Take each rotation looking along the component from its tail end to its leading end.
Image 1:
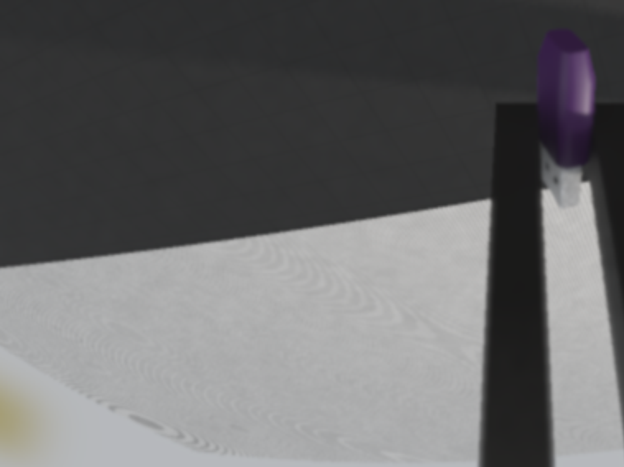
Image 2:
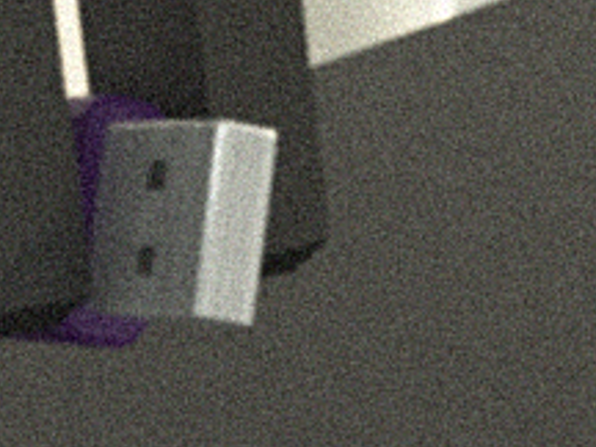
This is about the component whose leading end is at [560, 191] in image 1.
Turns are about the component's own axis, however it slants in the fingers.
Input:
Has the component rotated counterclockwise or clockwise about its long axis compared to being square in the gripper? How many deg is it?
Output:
Counterclockwise, 18°
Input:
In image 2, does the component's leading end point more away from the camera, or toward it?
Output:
Toward
